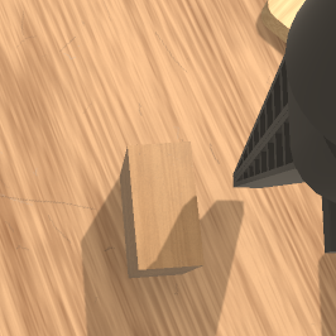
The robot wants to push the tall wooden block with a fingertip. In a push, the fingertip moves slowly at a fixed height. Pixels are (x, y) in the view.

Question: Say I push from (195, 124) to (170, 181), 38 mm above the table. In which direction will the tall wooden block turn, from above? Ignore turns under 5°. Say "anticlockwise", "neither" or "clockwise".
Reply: neither
